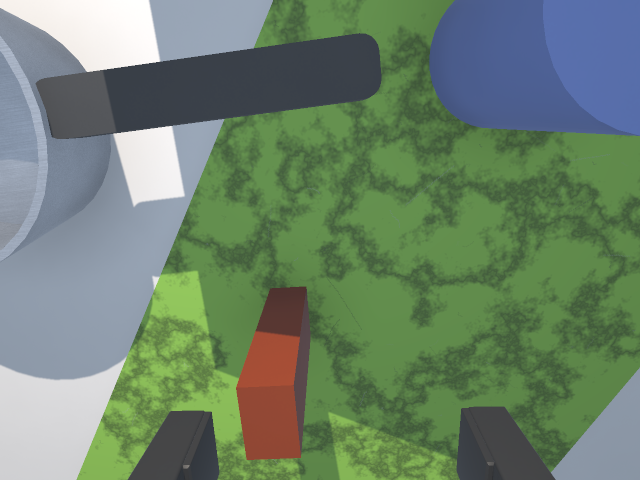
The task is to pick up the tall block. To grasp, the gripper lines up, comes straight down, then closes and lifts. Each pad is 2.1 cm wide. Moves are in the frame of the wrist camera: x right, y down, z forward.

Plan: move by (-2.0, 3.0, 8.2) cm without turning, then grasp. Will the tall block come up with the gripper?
No.

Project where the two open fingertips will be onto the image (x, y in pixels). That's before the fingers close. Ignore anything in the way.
(218, 418) and (356, 417)

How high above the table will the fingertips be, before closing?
5.4 cm
